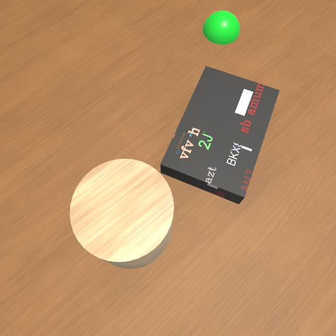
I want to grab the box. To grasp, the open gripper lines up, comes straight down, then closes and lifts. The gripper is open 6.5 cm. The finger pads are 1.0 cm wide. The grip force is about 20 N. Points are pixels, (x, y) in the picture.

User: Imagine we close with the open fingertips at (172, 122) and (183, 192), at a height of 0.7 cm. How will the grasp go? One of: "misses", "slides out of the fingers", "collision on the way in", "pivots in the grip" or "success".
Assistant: slides out of the fingers
